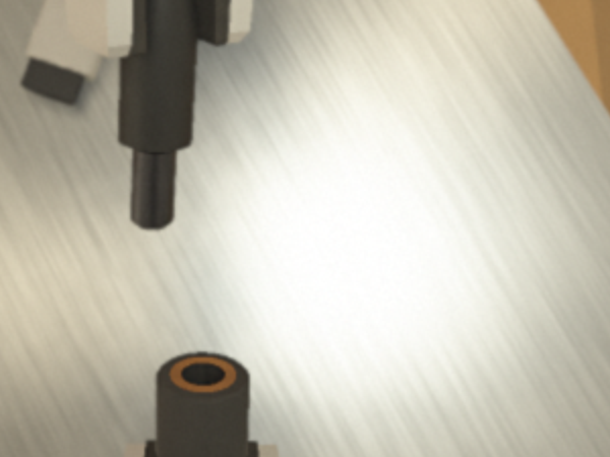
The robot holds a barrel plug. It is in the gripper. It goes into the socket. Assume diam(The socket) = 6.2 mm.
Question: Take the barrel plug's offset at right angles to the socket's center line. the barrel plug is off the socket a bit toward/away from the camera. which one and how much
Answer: toward, 5 mm
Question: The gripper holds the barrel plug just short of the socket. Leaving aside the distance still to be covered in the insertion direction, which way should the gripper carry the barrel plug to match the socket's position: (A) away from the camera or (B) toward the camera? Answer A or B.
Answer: A
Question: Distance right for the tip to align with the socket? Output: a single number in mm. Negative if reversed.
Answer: 7
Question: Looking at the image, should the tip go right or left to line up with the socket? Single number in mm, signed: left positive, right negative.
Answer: -7
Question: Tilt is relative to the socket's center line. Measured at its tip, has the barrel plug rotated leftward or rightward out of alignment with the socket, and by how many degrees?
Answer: Leftward, 2°
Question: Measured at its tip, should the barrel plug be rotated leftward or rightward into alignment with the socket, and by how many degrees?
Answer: Rightward, 2°
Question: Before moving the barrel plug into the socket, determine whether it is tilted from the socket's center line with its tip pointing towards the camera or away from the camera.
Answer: away
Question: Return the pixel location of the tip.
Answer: x=151, y=224
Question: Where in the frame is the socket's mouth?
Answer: x=203, y=374
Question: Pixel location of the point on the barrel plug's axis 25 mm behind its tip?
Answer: x=159, y=24
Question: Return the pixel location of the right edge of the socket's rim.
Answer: x=225, y=374
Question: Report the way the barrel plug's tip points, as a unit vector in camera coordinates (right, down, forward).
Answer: [-0.05, 0.95, 0.32]
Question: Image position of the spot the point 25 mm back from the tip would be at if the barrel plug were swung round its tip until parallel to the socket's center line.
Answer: x=151, y=23
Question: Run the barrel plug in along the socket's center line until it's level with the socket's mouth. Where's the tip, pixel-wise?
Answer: x=152, y=394
